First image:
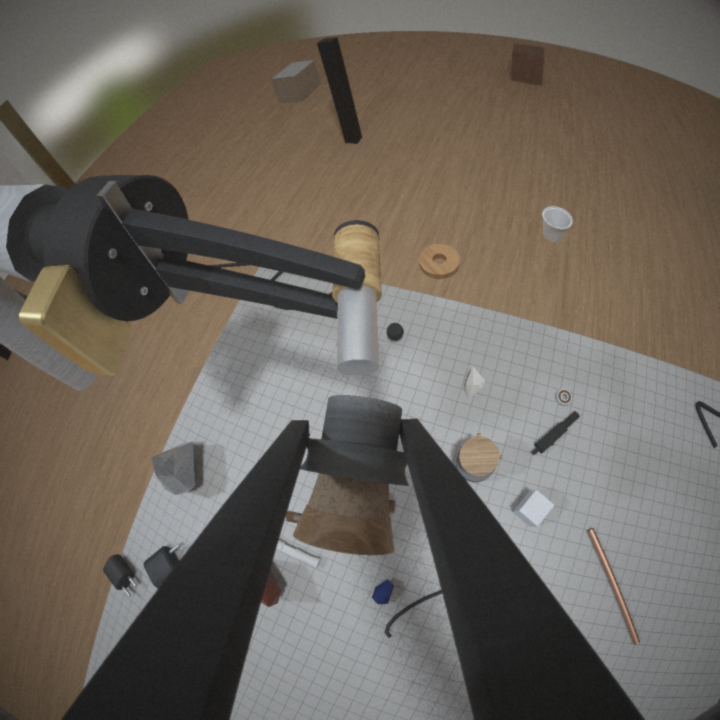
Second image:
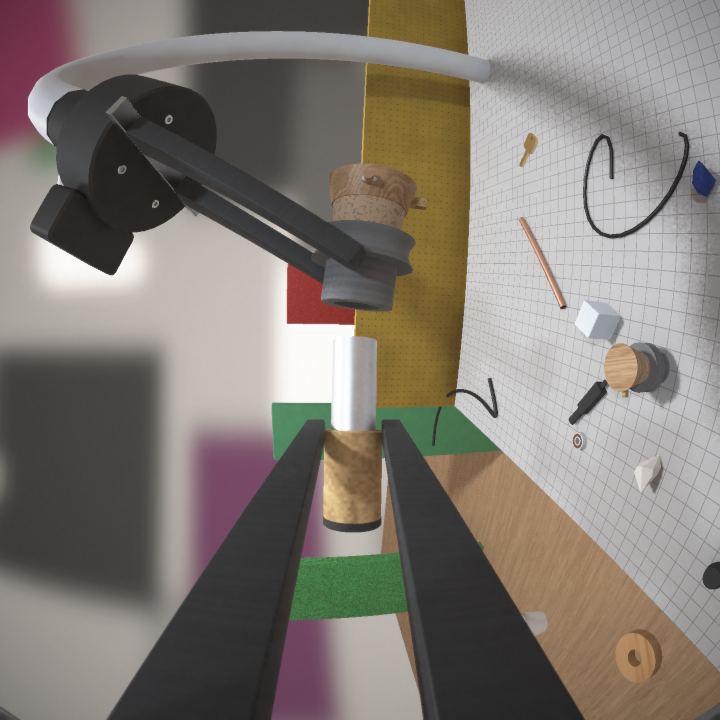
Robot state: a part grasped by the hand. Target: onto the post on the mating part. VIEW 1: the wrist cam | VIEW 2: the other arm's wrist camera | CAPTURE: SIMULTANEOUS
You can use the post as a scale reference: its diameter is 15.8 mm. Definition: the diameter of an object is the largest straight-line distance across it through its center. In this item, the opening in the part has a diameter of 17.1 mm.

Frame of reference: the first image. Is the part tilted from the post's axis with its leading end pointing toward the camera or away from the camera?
toward
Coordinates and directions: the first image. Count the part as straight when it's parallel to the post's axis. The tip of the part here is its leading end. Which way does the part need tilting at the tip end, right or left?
Left
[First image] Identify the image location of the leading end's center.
[365, 404]
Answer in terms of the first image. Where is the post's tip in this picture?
[358, 367]
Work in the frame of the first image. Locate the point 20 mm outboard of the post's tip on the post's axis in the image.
[358, 419]
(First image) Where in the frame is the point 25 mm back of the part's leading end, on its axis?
[354, 473]
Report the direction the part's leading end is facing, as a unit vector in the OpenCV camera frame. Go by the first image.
[0.15, -0.95, 0.28]
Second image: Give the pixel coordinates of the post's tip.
[355, 341]
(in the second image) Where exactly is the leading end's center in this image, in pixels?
[356, 305]
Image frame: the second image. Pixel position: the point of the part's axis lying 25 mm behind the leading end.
[364, 242]
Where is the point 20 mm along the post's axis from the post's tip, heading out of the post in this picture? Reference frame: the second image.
[356, 288]
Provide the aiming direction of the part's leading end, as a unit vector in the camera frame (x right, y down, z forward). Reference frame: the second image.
[-0.13, 0.99, 0.02]
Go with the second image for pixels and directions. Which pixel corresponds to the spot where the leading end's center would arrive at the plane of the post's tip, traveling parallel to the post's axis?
[355, 342]
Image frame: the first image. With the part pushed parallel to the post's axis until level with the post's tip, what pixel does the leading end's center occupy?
[364, 367]
